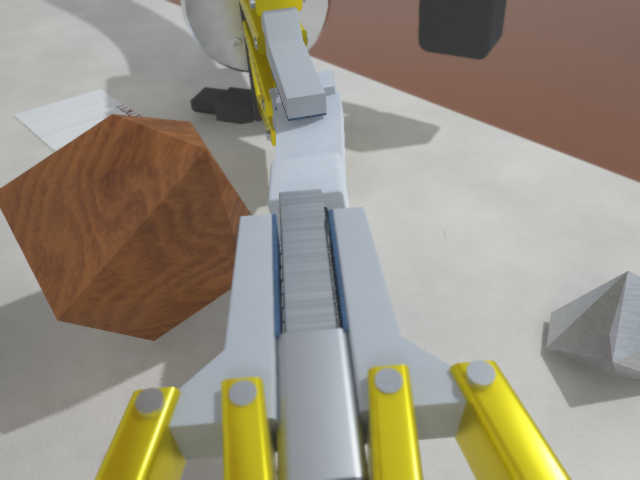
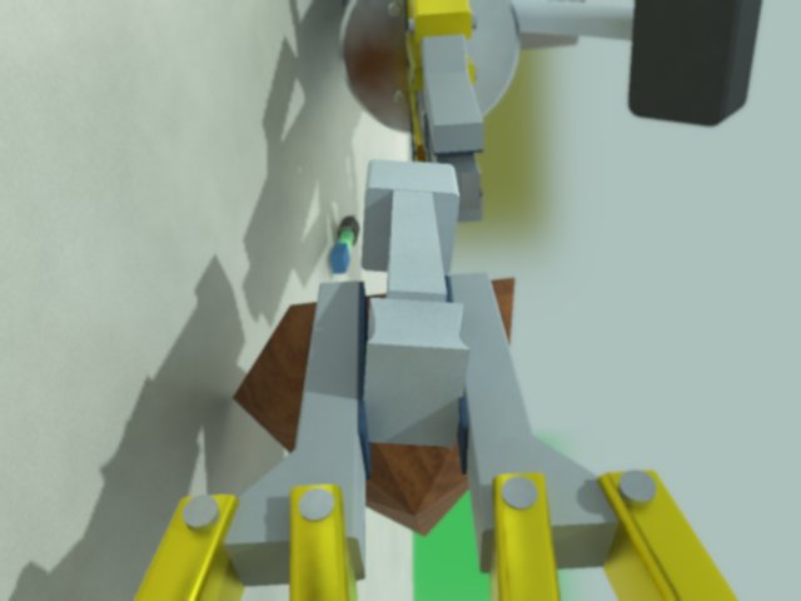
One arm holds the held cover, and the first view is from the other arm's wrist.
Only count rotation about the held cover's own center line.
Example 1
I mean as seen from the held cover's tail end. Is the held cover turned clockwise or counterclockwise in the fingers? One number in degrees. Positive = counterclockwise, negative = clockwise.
-8
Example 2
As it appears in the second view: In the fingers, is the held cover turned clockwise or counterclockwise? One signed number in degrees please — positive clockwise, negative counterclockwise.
+8
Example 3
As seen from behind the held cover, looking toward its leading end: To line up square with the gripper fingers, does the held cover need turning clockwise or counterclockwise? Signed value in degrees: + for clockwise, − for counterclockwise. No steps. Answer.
-8
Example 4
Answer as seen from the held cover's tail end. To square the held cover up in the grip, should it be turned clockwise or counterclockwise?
Counterclockwise
